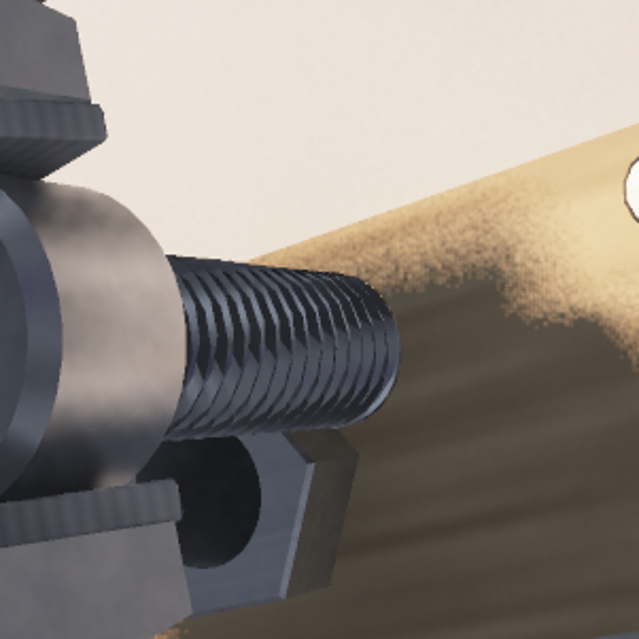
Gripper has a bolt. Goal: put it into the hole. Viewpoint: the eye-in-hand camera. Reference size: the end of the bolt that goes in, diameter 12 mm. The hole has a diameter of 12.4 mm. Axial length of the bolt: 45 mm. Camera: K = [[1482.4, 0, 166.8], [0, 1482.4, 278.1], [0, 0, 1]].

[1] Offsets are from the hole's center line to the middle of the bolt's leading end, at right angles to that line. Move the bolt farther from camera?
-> Yes

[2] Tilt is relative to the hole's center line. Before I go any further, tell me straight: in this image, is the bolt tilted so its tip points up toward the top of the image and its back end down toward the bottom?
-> No

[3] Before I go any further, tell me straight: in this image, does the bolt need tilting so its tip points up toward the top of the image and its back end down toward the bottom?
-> Yes

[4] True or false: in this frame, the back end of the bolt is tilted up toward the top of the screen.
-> True

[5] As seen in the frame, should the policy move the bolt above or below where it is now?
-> Below

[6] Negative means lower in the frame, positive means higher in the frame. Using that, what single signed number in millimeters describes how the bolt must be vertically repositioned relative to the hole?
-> -9.6 mm

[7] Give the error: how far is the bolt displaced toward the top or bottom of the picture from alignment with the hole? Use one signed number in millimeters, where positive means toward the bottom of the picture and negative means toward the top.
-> -9.6 mm
